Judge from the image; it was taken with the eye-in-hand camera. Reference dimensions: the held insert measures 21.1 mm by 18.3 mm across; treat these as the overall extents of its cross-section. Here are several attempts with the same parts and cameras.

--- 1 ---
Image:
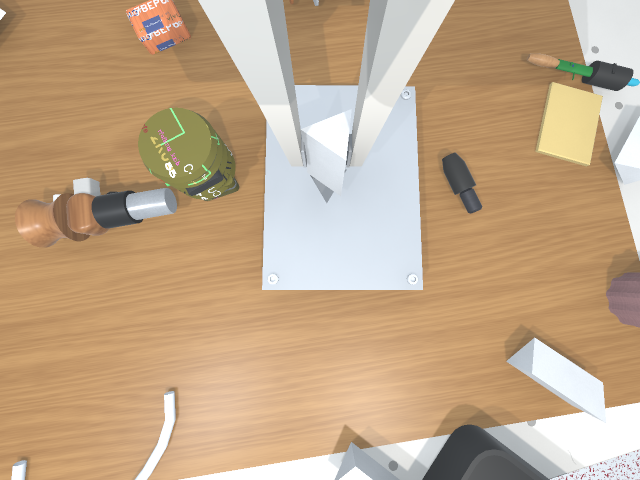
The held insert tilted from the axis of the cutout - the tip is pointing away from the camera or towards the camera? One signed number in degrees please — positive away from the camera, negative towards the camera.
-3

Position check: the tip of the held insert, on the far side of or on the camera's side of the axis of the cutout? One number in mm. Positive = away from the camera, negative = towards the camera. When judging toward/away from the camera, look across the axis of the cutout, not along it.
0.4

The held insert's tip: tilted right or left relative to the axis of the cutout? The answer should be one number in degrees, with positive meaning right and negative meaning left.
1
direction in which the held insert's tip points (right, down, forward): [0.00, 0.18, 0.98]

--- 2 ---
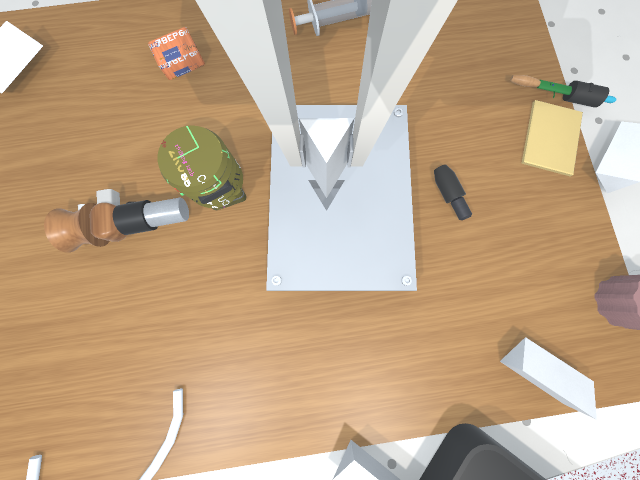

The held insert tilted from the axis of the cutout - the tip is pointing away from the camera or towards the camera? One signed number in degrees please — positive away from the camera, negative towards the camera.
0

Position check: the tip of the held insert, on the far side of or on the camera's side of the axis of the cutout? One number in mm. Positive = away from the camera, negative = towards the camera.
0.0

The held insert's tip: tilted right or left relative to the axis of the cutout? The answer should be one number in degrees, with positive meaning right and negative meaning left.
0
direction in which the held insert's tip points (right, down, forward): [0.00, 0.18, 0.98]

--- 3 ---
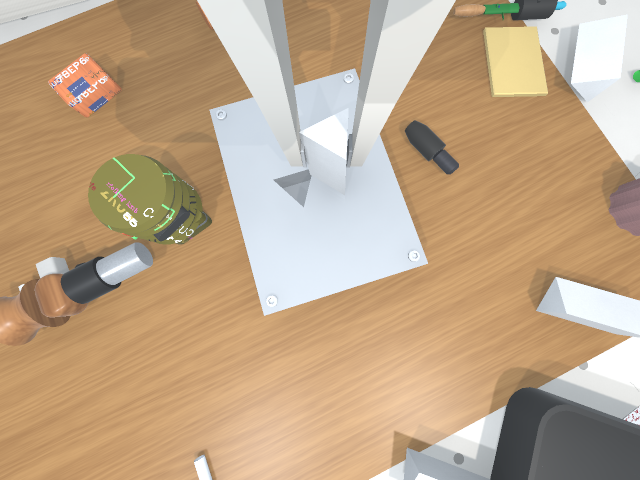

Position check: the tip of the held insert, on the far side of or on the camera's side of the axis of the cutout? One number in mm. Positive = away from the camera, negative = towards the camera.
2.2

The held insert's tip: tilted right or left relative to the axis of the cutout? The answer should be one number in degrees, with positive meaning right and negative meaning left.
2
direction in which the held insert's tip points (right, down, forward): [0.05, 0.18, 0.98]

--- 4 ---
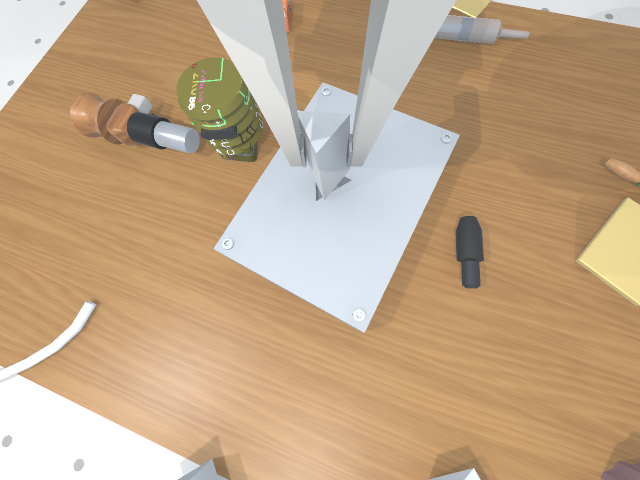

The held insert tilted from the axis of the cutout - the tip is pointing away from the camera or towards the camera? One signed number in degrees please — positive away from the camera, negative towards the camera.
0

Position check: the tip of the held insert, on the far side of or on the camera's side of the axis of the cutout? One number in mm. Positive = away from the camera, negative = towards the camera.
0.0

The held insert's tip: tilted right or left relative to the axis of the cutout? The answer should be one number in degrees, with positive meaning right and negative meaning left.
0
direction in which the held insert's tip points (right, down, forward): [0.06, 0.30, 0.95]

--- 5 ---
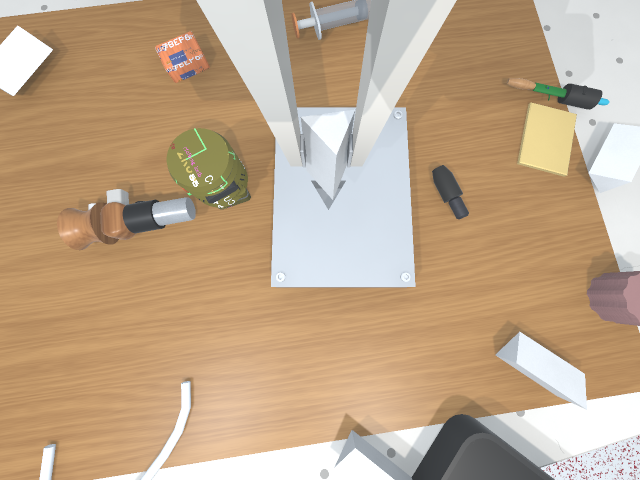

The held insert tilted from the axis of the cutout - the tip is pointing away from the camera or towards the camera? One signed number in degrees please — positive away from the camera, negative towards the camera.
-6

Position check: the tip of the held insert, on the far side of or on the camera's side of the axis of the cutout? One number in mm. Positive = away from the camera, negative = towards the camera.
-3.7

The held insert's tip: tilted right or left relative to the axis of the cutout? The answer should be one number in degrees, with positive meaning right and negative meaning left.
0
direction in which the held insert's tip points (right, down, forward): [-0.01, 0.28, 0.96]

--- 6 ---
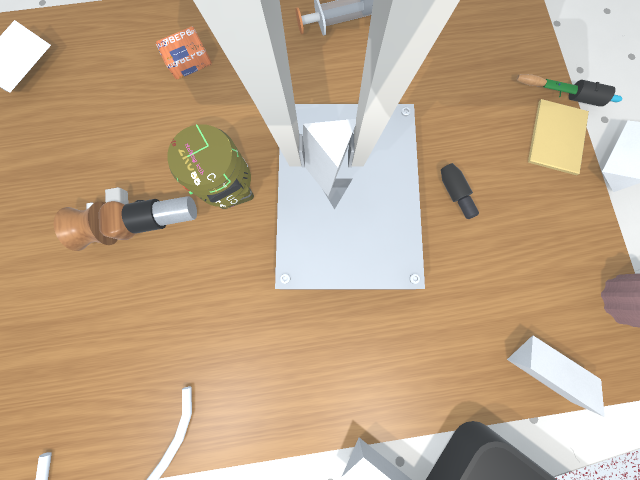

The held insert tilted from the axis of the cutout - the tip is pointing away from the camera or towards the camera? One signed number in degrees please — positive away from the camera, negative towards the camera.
3

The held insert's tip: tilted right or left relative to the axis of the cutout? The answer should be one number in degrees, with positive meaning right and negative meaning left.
-5
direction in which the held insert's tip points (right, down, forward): [-0.08, 0.12, 0.99]

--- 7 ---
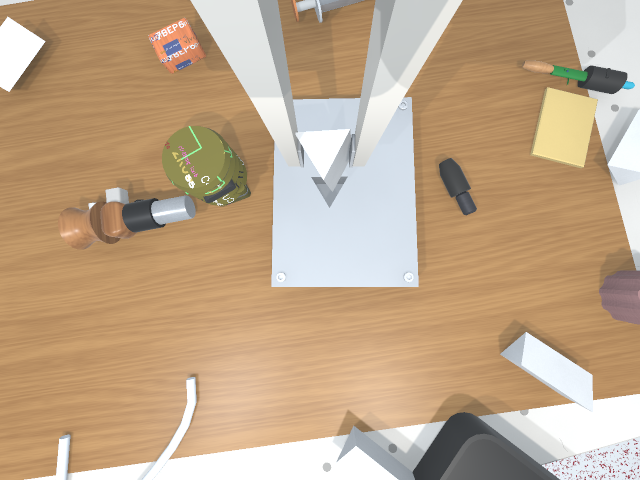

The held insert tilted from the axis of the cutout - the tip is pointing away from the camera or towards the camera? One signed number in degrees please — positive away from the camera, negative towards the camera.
9

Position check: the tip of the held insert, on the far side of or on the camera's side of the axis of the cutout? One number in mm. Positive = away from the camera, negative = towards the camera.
3.2

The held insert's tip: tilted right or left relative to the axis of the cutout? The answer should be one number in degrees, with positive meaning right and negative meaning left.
5
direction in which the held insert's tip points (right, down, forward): [0.10, -0.04, 0.99]
